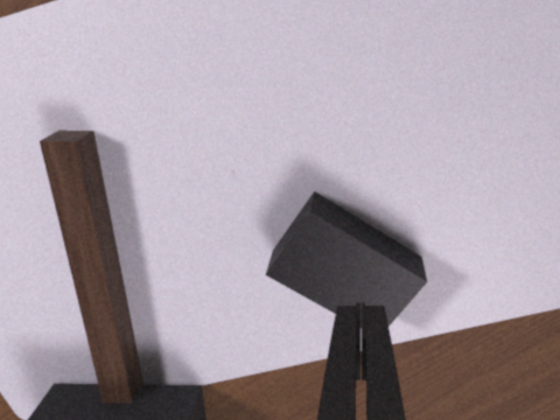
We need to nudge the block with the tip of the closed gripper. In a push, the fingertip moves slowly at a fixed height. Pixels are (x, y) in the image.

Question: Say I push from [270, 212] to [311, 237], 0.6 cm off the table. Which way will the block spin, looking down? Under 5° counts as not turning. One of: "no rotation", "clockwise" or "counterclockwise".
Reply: no rotation
